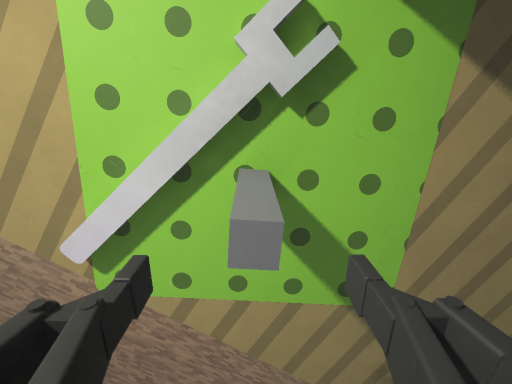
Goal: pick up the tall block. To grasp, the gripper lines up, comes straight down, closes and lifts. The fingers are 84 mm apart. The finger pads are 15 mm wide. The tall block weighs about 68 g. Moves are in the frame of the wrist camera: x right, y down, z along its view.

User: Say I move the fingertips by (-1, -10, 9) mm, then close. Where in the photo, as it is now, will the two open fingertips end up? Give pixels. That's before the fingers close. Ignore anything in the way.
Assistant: (157, 244) and (338, 244)

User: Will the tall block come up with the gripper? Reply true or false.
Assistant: false
